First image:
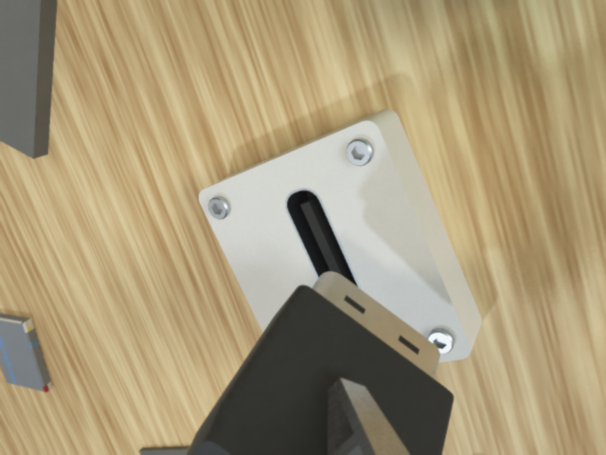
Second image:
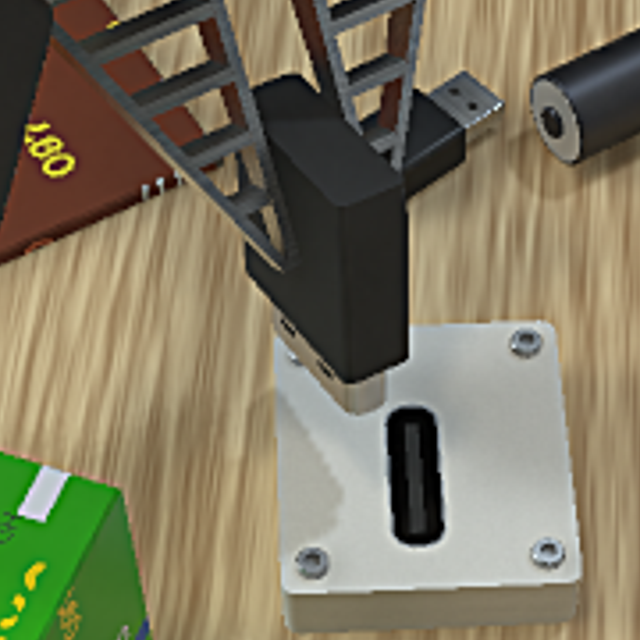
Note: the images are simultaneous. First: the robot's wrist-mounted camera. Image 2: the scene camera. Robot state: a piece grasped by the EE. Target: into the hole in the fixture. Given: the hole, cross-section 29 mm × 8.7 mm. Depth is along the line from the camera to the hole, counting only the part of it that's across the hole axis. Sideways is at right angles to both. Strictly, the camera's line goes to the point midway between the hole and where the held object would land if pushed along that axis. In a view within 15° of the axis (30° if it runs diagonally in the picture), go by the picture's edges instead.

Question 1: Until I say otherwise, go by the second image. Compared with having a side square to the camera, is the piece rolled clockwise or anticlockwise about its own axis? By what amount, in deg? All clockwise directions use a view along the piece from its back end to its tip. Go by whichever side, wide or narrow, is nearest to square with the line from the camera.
29 deg anticlockwise
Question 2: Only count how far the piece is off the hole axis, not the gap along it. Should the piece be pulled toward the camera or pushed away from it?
pulled
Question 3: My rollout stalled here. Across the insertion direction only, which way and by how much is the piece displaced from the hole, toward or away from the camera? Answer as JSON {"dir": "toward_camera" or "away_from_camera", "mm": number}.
{"dir": "away_from_camera", "mm": 12}
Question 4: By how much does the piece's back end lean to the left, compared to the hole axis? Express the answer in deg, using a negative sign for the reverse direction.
1
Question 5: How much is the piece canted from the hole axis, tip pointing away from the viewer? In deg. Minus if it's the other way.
-8
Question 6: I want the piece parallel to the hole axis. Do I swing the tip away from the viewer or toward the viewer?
away
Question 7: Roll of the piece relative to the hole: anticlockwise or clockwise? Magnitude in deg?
29 deg anticlockwise
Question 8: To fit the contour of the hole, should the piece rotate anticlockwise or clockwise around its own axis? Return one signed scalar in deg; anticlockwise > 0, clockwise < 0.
-29
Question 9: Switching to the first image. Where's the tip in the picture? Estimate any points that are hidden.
[377, 320]
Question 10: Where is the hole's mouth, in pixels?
[323, 249]
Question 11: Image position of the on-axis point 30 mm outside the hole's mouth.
[257, 311]
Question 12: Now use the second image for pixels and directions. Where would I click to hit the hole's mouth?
[414, 474]
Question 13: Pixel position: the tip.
[328, 362]
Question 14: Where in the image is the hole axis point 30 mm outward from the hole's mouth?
[417, 365]
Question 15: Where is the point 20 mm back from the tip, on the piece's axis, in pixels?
[323, 270]
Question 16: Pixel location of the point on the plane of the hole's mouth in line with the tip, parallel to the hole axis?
[330, 417]
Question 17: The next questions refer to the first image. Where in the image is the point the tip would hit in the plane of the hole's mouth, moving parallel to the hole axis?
[400, 285]
